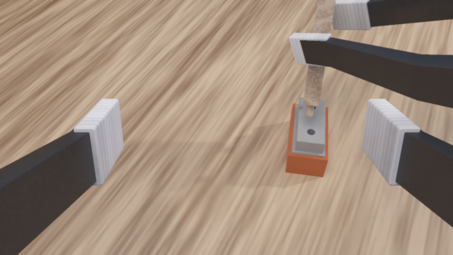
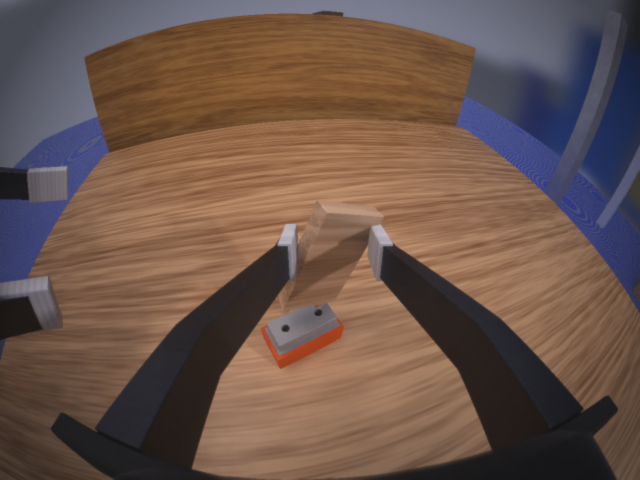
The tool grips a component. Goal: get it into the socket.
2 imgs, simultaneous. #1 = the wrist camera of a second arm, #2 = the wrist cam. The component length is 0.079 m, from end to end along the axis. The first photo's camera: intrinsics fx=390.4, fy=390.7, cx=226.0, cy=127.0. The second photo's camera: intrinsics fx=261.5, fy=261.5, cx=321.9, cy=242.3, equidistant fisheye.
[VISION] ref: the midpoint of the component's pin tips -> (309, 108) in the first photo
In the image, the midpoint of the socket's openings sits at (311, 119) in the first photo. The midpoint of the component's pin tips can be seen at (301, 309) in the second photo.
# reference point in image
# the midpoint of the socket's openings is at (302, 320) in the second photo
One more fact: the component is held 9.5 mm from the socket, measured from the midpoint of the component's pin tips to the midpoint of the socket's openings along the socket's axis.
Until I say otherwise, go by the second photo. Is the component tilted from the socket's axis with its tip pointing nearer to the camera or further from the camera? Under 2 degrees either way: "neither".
nearer
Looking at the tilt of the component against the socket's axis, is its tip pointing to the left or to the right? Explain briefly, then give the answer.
Tip at (301, 309)
50 mm back along its center line: (330, 252)
If it were straight, that would be at (300, 261)
The difference has a component of 31.0 px to the right
At about 1.89 px/mm, that's 31.0 / 1.89 = 16.4 mm
Its rear end leans asin(16.4 / 50) = 19° that way, so its tip points to the left
=> left
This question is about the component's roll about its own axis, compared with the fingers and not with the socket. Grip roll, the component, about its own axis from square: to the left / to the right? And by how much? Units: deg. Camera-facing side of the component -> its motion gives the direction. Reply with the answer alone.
31 degrees right
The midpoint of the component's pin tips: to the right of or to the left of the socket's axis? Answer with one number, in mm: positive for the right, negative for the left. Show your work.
Tip at (301, 309), socket at (302, 320)
Gap along the axis ≈ 9.5 mm
Pushed straight in, it lands at (301, 316)
Its miss has a component of 0.4 px to the left
Scale that way ≈ 1.45 px/mm
Offset = 0.4 / 1.45 = 0.3 mm
=> -0.3
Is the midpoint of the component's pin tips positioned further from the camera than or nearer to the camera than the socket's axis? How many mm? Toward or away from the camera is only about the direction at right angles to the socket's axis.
3.1 mm further
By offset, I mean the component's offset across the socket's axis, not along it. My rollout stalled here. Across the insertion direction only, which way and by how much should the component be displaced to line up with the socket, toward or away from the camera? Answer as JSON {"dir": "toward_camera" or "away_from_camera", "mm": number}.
{"dir": "toward_camera", "mm": 3.1}
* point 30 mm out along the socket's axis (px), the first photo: (318, 89)
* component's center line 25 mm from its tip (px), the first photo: (314, 75)
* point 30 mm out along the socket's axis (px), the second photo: (301, 297)
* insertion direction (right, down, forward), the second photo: [-0.06, 0.70, 0.72]
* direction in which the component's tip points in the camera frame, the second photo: [-0.37, 0.78, 0.51]
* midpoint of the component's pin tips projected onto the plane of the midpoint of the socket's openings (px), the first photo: (307, 117)
